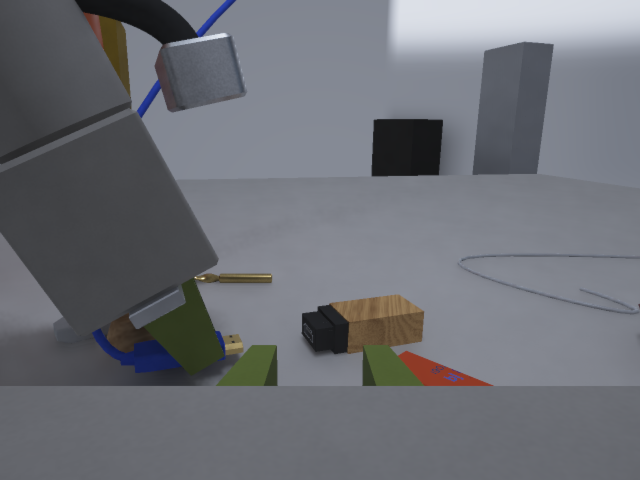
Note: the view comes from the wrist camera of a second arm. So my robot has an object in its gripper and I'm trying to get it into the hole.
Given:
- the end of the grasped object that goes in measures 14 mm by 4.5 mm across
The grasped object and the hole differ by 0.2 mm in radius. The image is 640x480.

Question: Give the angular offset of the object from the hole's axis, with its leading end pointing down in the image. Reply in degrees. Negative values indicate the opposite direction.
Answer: -0.2
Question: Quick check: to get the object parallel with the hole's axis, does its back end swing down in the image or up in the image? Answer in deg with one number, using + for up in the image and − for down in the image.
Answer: 0.2
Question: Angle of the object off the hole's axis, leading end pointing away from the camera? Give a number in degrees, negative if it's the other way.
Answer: 0.0
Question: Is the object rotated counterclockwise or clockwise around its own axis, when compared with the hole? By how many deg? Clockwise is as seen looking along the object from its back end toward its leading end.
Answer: 0.0°
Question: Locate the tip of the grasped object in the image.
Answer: [240, 342]
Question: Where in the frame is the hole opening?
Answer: [308, 332]
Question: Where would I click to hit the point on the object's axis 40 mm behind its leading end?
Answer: [156, 354]
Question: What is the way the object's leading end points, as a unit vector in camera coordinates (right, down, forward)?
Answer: [0.93, -0.07, 0.35]
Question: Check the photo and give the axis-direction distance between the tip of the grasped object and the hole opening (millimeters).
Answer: 36.0 mm
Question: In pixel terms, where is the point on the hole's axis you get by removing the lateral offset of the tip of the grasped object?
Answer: [240, 342]
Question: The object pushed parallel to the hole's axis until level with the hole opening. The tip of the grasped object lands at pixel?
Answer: [308, 332]
